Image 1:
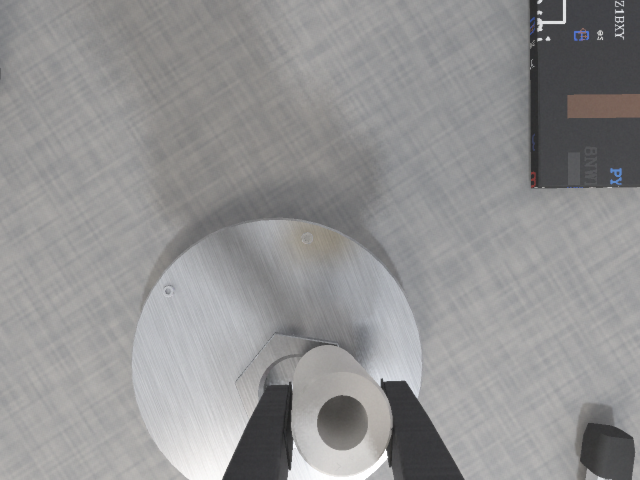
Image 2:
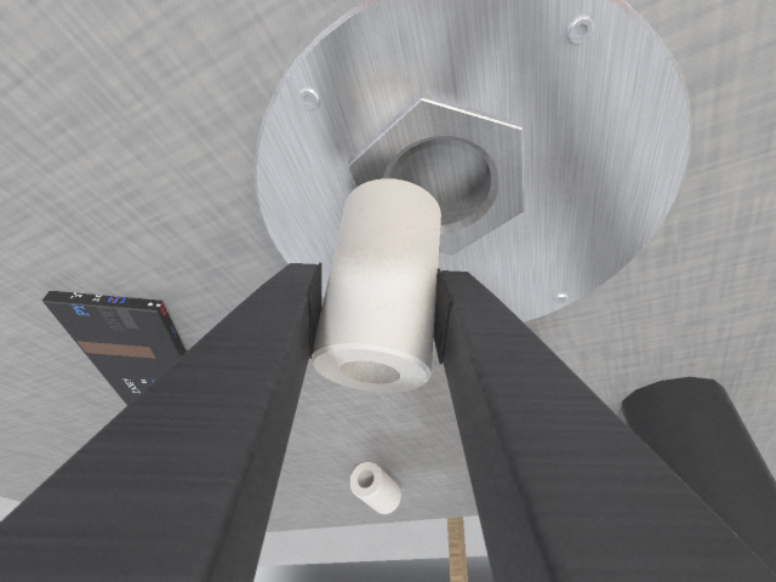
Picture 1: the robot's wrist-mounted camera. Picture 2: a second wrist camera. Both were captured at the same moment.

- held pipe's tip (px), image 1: [327, 380]
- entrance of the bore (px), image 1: [297, 393]
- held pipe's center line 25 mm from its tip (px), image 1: [333, 397]
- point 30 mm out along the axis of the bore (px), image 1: [292, 431]
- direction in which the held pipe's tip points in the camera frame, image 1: [-0.06, 0.16, 0.98]
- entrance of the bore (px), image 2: [439, 190]
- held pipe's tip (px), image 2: [392, 215]
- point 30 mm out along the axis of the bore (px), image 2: [445, 261]
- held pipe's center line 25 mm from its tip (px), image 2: [382, 284]
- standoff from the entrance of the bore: 4.6 mm
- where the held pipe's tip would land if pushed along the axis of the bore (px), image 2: [393, 205]
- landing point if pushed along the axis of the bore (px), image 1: [327, 376]

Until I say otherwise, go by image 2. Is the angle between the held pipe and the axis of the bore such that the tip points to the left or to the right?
right

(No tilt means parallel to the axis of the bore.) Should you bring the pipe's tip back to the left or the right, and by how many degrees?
The left, 5°

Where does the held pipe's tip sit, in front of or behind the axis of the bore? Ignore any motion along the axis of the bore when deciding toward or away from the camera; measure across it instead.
behind

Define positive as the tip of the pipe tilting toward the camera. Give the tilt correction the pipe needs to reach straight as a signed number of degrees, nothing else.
-9

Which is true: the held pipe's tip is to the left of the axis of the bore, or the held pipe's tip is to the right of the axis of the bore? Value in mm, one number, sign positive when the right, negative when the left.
-14.1

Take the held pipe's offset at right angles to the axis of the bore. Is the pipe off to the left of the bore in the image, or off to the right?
It's off to the left.

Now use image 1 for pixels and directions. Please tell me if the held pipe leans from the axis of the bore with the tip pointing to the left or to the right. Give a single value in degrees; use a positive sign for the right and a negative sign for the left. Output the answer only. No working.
-3

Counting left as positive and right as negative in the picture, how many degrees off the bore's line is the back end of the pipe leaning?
-3°

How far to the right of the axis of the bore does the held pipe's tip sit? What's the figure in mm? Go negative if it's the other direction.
12.6
